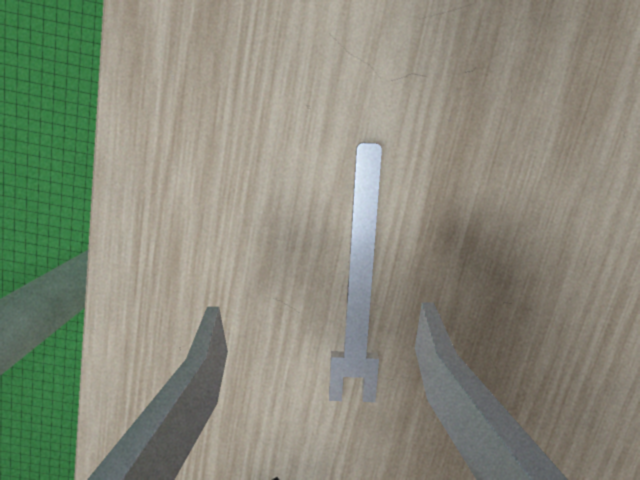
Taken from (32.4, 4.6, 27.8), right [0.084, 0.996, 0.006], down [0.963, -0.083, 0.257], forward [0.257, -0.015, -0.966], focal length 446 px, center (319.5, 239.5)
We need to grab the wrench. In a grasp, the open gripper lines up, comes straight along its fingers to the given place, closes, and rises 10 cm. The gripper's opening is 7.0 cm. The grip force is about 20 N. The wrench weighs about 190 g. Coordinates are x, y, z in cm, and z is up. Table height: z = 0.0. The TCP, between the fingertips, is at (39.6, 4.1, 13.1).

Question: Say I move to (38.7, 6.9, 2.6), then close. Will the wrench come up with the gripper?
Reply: No.

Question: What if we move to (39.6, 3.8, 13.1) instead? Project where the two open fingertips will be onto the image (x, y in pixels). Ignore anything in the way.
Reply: (215, 330) and (409, 327)

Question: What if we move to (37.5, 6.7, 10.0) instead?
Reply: (292, 243) and (461, 240)

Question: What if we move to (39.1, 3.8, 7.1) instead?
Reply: (240, 264) and (384, 262)

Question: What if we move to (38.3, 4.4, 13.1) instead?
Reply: (225, 294) and (424, 290)

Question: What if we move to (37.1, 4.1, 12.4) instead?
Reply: (217, 258) and (412, 254)

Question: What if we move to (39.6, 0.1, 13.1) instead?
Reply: (114, 339) and (307, 335)

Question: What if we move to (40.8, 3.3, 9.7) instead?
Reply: (223, 320) and (381, 317)
